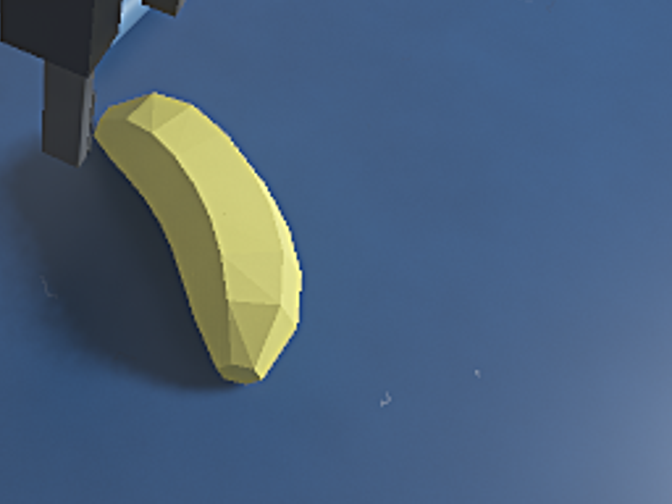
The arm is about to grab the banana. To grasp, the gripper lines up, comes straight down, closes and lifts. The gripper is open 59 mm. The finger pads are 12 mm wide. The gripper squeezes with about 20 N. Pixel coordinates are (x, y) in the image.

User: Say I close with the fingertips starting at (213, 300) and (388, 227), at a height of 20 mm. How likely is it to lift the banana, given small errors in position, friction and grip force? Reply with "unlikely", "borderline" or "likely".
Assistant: borderline
